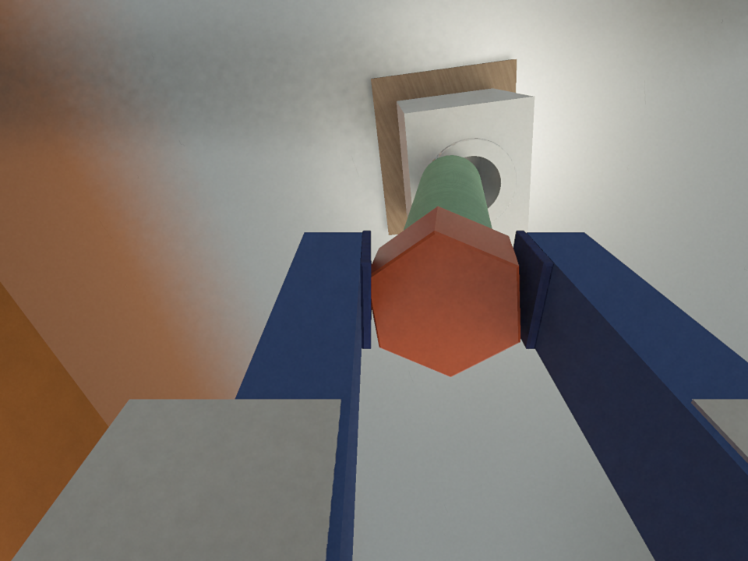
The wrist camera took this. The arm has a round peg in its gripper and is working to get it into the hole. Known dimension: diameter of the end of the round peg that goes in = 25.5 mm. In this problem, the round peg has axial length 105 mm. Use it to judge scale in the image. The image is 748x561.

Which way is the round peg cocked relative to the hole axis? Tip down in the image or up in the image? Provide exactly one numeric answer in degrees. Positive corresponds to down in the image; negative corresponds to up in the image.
1
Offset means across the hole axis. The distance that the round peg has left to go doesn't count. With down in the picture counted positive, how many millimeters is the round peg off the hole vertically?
-1.7 mm
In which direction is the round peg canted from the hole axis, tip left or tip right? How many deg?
10 deg right
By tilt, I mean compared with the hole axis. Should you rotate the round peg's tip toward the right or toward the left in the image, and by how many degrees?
Toward the left, 10°
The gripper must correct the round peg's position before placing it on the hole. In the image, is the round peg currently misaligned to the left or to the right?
To the left
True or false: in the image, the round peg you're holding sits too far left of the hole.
True
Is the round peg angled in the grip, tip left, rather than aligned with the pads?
no
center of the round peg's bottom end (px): [449, 186]
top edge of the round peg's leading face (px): [452, 155]
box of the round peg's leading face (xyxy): [419, 155, 480, 215]
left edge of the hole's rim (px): [440, 186]
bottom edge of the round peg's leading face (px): [447, 215]
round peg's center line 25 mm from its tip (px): [449, 202]
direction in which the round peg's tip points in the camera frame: [0.17, -0.44, 0.88]
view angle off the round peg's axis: 13 deg
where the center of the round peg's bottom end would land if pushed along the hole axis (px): [448, 183]
